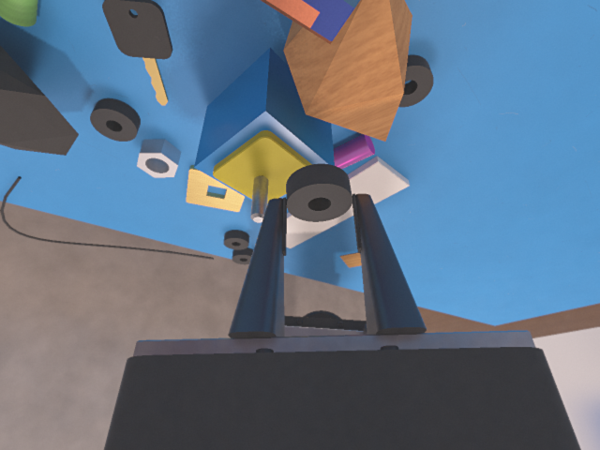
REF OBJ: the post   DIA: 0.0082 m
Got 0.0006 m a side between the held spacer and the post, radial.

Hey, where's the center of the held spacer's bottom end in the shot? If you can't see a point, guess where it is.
(317, 184)
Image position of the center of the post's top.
(258, 219)
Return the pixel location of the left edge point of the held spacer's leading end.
(286, 185)
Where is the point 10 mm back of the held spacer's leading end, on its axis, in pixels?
(319, 204)
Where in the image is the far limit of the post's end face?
(258, 222)
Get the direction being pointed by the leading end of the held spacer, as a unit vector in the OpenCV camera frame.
[-0.05, -0.85, 0.52]
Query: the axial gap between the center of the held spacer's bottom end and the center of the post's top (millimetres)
3.0
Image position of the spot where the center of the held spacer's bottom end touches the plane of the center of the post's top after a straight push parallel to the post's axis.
(317, 179)
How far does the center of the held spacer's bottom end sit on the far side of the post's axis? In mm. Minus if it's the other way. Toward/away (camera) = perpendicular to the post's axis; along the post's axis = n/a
-33.4
